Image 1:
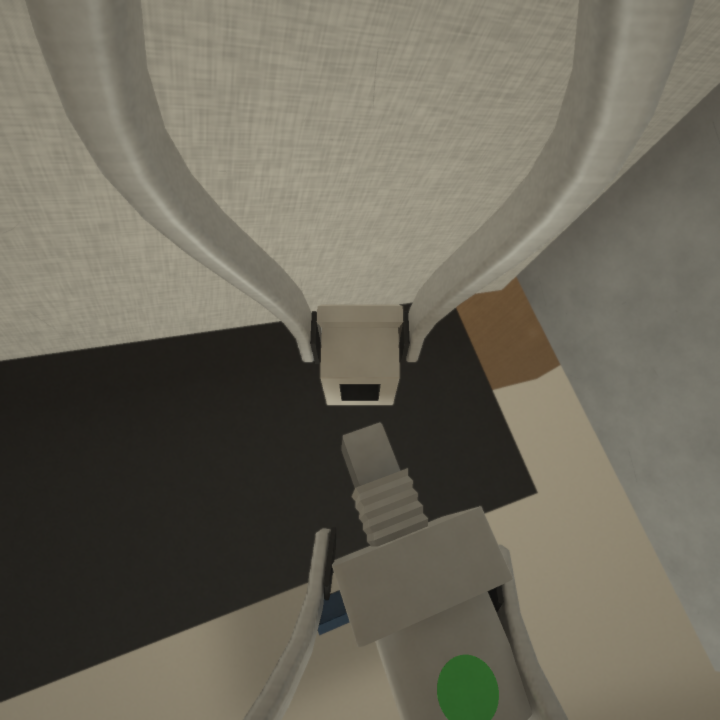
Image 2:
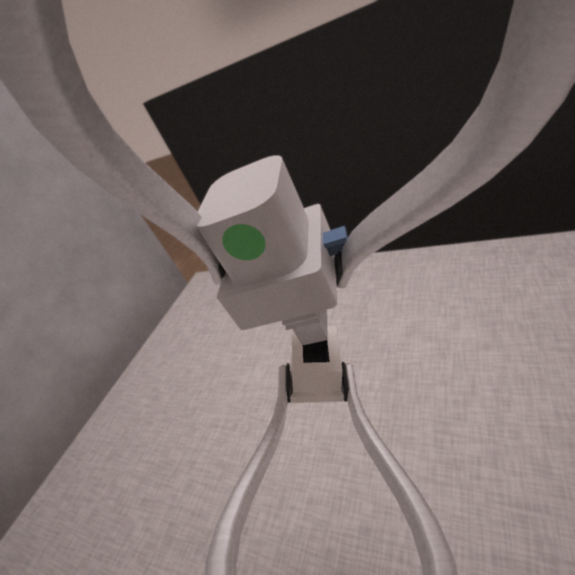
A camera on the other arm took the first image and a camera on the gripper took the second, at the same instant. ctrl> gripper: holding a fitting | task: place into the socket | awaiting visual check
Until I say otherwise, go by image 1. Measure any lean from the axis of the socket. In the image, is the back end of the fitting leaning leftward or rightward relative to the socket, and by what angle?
Rightward, 20.3°
